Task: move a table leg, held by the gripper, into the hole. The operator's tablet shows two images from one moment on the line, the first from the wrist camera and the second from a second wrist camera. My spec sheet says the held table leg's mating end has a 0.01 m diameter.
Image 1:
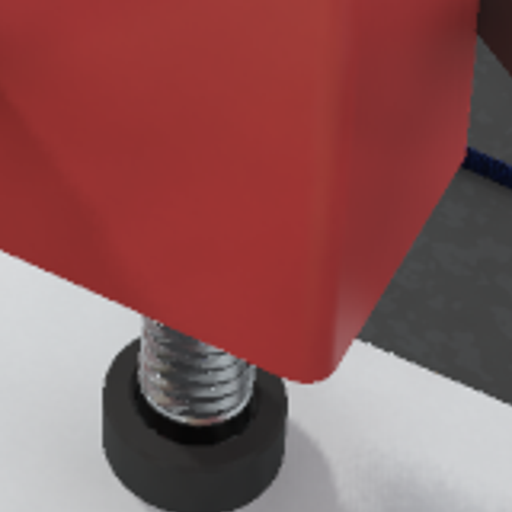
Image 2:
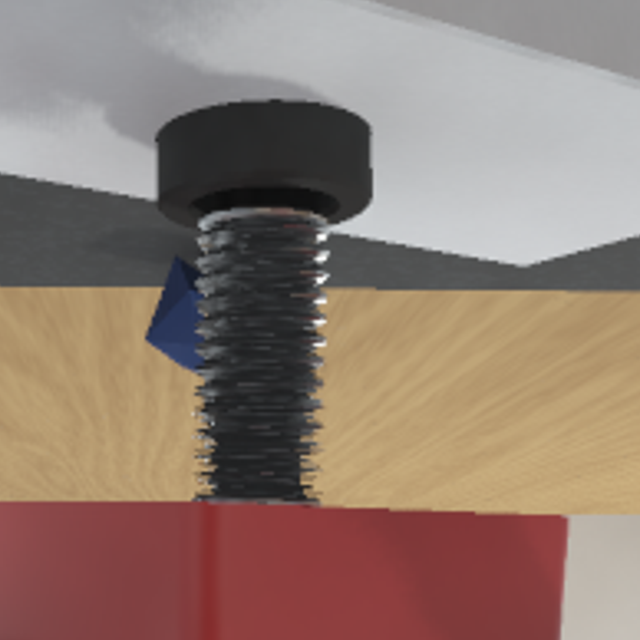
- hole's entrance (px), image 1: (194, 391)
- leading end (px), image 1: (195, 384)
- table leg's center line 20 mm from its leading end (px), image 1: (208, 193)
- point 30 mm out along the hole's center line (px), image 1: (206, 108)
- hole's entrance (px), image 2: (263, 208)
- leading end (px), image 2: (263, 219)
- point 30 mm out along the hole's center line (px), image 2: (266, 611)
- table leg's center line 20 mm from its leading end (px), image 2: (256, 487)
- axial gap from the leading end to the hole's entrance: 0.9 mm
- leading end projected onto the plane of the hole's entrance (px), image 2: (263, 207)
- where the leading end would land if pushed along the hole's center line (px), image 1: (195, 392)

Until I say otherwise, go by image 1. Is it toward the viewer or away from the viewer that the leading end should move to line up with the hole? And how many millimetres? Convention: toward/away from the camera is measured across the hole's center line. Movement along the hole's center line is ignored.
away, 0.1 mm

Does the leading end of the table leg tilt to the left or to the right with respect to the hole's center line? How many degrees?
left, 1°

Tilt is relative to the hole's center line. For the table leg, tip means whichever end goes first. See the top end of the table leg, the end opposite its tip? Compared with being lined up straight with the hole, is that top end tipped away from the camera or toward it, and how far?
Away from the camera, 4 degrees.

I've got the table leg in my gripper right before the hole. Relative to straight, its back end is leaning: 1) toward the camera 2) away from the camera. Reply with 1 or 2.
2
